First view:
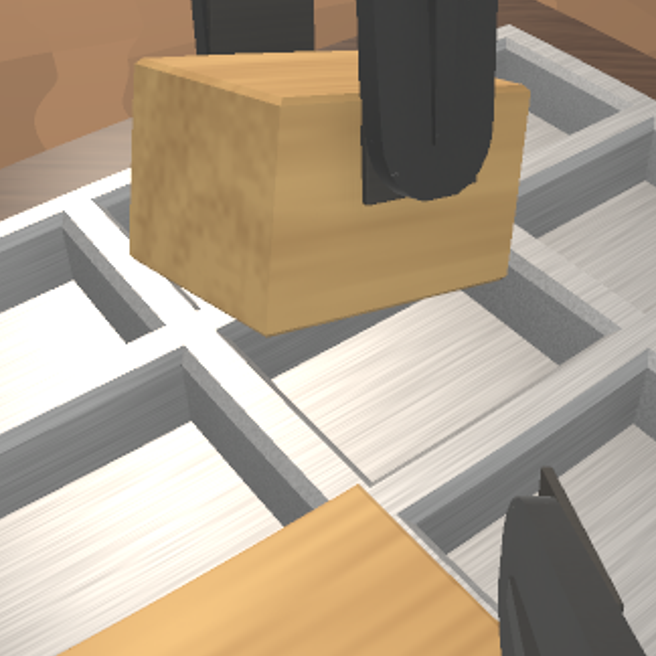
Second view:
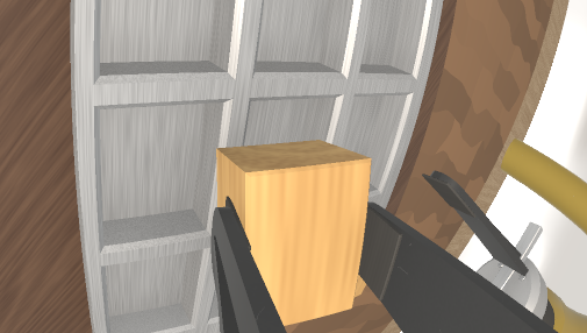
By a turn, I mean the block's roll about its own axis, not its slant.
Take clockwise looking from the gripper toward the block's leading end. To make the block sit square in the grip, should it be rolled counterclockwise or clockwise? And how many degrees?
Clockwise, 4°
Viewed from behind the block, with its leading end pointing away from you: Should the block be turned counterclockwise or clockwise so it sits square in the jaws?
Clockwise
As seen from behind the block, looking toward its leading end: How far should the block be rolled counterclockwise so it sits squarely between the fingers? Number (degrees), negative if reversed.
-4
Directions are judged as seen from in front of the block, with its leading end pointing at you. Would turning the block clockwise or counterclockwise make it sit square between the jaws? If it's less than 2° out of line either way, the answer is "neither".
Counterclockwise
